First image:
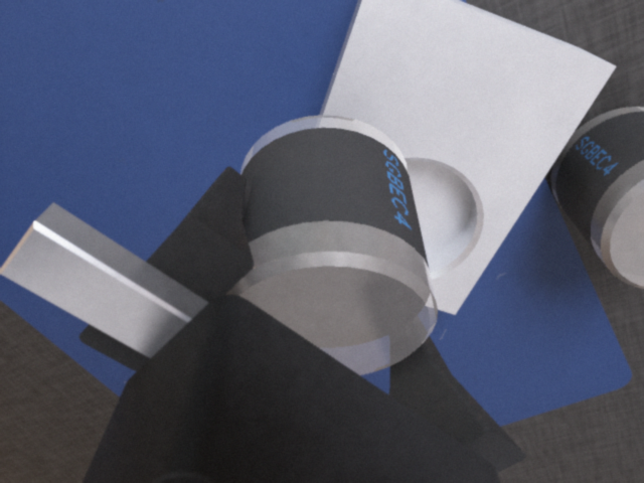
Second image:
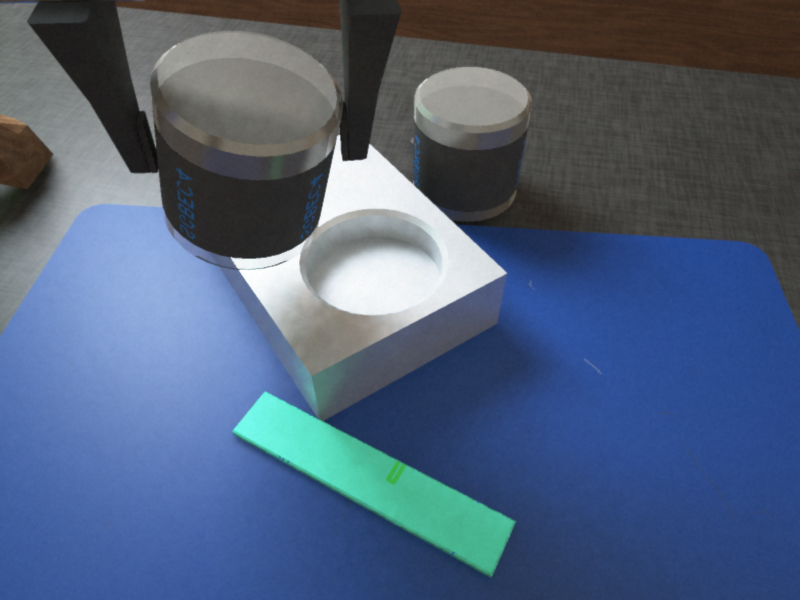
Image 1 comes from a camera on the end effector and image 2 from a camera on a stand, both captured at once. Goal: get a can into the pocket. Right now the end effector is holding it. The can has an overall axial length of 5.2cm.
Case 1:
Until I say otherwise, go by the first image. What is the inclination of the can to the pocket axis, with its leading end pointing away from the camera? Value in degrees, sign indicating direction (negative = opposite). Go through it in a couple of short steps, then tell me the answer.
If it were straight, the can would be seen about 26° from end-on
It's seen about 40° from end-on
Its rear end leans 40 - 26 = 14° away from the camera, so its leading end points toward the camera
Answer: -14
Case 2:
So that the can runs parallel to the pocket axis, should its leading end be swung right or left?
Right
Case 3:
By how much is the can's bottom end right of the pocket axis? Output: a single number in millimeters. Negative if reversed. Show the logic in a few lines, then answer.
Leading end at [324, 183], pocket at [408, 225]
Gap along the axis ≈ 27.1 mm
Pushed straight in, it lands at [328, 149]
Its miss has a component of 75.6 px left
Scale that way ≈ 2.74 px/mm
Offset = 75.6 / 2.74 = 27.6 mm
Answer: -27.6
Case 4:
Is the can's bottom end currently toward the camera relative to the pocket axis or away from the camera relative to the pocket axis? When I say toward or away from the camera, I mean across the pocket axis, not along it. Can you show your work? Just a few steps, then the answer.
The first image: leading end at [324, 183], pocket at [408, 225]
The second image: leading end at [243, 213], pocket at [373, 257]
Let g be the gap along the axis, d the offset away from the first image's camera, and s the offset to the right in the first image
s ≈ -27.5 mm
In the first image it looks -17.0 mm out along the axis: 0.52 g + 0.84 d + 0.12 s = -17.0
In the second image it looks 16.6 mm out along the axis: 0.7 g - 0.41 d + 0.58 s = 16.6
Solving: g = 27.1 mm, d = -33.1 mm
Answer: Toward
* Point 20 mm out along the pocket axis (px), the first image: [414, 255]
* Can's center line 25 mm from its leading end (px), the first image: [325, 244]
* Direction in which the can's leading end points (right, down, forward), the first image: [-0.02, -0.72, 0.69]
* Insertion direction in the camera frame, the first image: [0.06, -0.53, 0.85]
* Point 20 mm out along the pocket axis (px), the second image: [372, 217]
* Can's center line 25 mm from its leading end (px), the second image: [246, 157]
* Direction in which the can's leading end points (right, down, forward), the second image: [-0.24, 0.55, 0.80]
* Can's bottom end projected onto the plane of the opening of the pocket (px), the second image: [257, 269]
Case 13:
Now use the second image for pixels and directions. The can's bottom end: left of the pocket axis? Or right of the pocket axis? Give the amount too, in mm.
Left, 42.9 mm
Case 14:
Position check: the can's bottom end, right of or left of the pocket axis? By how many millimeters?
Left, 42.9 mm
